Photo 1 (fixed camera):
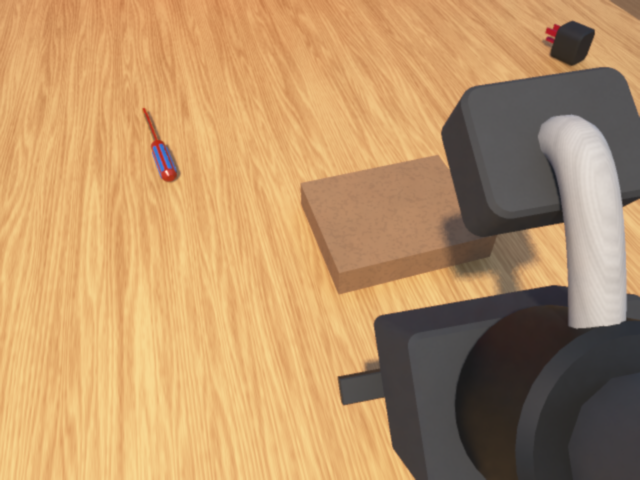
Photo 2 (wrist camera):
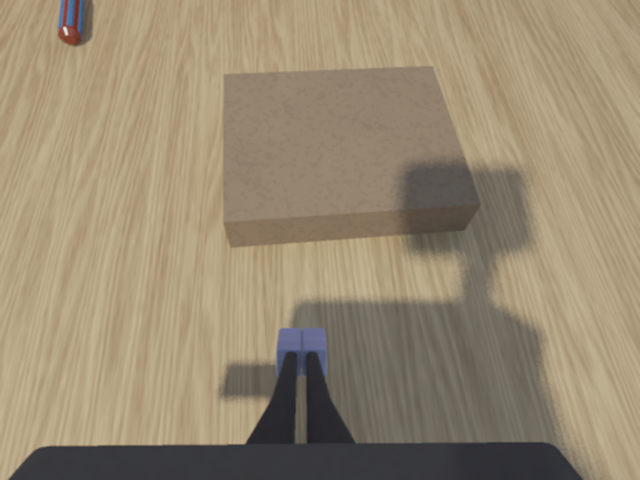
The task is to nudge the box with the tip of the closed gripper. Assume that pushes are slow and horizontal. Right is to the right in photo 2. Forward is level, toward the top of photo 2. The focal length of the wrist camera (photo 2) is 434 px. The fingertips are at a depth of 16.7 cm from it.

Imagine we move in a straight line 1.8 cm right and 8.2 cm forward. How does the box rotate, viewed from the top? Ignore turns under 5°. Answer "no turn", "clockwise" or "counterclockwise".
no turn
